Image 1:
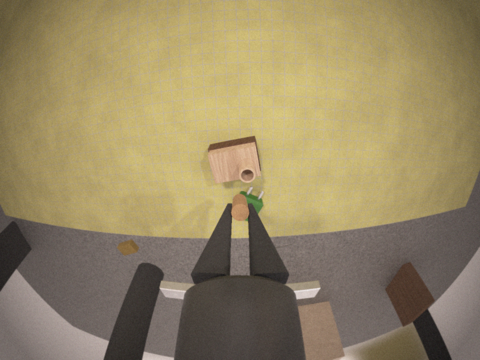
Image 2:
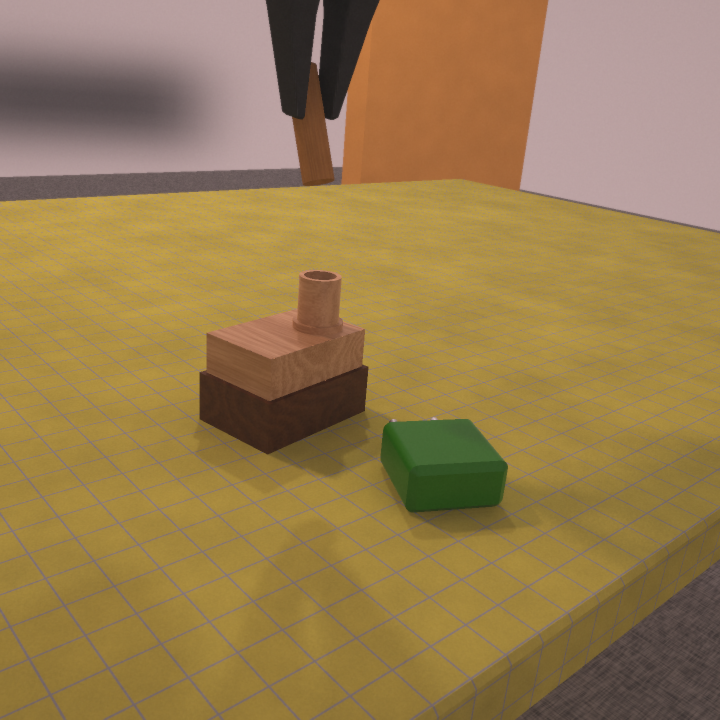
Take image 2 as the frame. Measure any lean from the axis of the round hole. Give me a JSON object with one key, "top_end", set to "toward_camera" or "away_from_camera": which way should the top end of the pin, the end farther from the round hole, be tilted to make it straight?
{"top_end": "toward_camera"}
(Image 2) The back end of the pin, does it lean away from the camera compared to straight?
Yes
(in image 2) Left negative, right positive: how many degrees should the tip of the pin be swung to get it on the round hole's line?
-12.4°
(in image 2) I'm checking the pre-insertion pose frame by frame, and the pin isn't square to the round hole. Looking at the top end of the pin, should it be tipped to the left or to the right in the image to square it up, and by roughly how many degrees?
To the right, about 12.4°
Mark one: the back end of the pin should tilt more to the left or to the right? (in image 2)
right
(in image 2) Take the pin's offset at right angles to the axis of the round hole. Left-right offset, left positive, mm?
3.1 mm
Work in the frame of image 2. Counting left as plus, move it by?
-3.1 mm
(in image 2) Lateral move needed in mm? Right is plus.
3.1 mm
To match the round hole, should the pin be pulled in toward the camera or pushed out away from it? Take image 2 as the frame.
Pushed out
